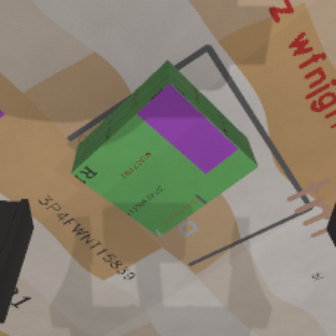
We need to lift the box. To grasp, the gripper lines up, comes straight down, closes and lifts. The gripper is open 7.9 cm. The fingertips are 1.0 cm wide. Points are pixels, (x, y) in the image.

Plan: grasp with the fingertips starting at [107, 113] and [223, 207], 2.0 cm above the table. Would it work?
Yes
